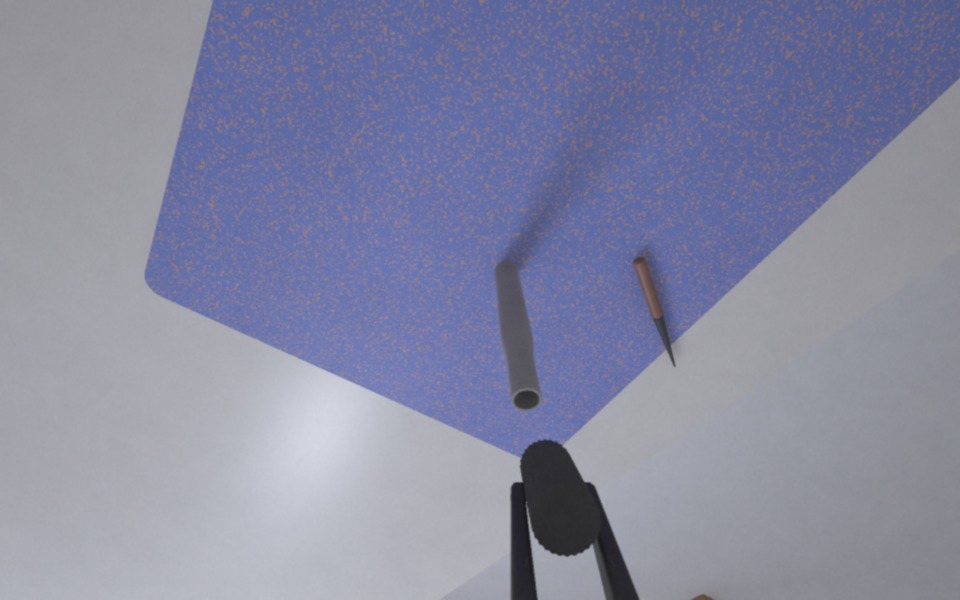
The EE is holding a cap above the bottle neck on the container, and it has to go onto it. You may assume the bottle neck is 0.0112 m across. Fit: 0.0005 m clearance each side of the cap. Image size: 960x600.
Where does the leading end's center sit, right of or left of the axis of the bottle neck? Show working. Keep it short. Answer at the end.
Leading end at (546, 465), bottle neck at (526, 400)
Gap along the axis ≈ 26.3 mm
Pushed straight on, it lands at (534, 402)
Its miss has a component of 7.3 px right
Scale that way ≈ 2.8 px/mm
Offset = 7.3 / 2.8 = 2.6 mm
Answer: right

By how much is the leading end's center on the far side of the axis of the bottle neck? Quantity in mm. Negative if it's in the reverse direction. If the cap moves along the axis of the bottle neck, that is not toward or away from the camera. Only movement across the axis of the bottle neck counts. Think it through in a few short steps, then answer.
Leading end at (546, 465), bottle neck at (526, 400)
Gap along the axis ≈ 26.3 mm
Pushed straight on, it lands at (534, 402)
Its miss has a component of 3.5 px away from the camera
Scale that way ≈ 2.08 px/mm
Offset = 3.5 / 2.08 = 1.7 mm
Answer: +1.7

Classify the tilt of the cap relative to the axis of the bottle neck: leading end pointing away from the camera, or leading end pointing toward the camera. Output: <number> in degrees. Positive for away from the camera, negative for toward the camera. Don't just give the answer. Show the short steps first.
If it were straight, the cap would be seen about 53° from end-on
It's seen about 24° from end-on
Its tail end leans 53 - 24 = 29° toward the camera, so its leading end points away from the camera
Answer: +29

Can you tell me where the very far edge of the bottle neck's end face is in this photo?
(528, 411)

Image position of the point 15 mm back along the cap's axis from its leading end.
(554, 490)

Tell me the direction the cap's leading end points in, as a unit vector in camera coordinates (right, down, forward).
[0.02, 0.01, 1.00]

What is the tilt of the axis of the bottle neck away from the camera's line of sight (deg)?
44 degrees

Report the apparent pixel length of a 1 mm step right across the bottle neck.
2.8

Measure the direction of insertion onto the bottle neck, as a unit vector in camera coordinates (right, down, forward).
[-0.01, -0.48, 0.88]

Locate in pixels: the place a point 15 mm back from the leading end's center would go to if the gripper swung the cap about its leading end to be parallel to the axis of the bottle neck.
(554, 514)
